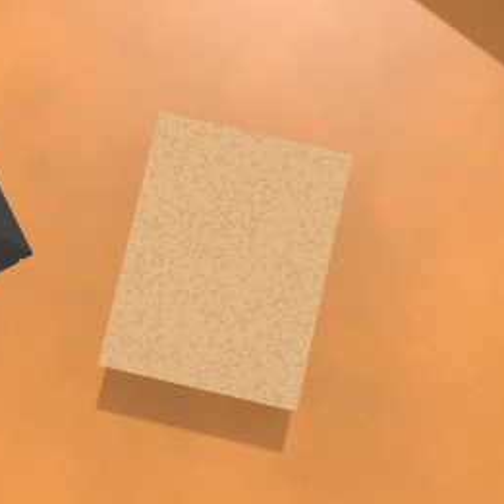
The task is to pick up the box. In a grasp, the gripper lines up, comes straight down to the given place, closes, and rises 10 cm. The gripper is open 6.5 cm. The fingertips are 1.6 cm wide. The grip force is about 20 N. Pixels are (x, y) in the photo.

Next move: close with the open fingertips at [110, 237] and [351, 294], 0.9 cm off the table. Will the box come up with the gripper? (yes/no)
yes
